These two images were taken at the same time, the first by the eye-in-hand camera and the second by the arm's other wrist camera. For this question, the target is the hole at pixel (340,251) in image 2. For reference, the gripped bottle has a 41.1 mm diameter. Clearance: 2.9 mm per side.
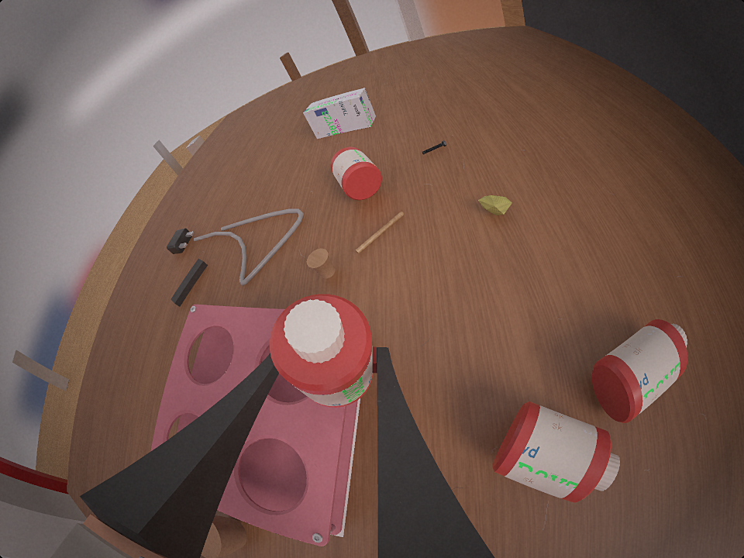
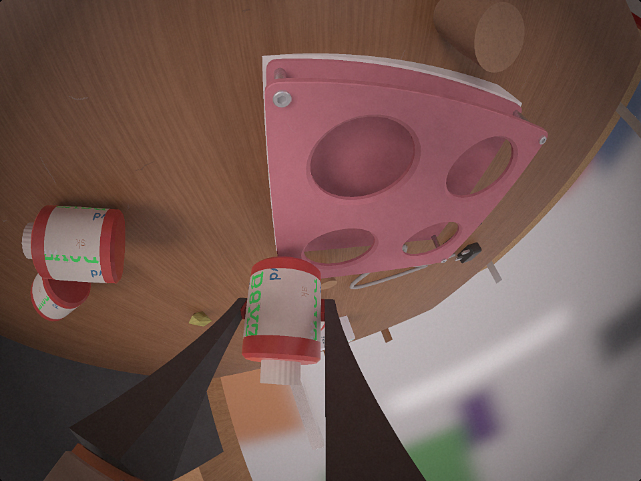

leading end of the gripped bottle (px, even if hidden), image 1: (335, 371)
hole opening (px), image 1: (288, 365)
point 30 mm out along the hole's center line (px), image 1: (265, 349)
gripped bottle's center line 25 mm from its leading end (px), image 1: (328, 358)
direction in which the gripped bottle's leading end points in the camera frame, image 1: [0.01, 0.54, 0.84]
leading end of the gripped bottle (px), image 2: (286, 271)
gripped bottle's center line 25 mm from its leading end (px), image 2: (283, 312)
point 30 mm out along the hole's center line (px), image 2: (350, 295)
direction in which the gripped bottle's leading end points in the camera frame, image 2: [0.00, -0.84, 0.54]
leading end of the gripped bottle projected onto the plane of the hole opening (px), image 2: (284, 254)
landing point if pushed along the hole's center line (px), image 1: (341, 376)
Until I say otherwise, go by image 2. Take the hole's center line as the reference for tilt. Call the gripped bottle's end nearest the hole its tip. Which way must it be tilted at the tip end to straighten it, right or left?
left
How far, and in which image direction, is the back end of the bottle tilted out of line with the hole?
9° to the left
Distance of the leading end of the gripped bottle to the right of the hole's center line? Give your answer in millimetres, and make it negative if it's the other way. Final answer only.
-35
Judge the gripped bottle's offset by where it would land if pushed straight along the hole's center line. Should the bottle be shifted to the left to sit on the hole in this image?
No
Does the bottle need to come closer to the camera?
No.
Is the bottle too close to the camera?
Yes.
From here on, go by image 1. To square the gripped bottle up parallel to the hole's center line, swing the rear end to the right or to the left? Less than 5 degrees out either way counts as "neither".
left
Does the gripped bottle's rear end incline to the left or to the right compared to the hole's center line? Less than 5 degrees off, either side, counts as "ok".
right
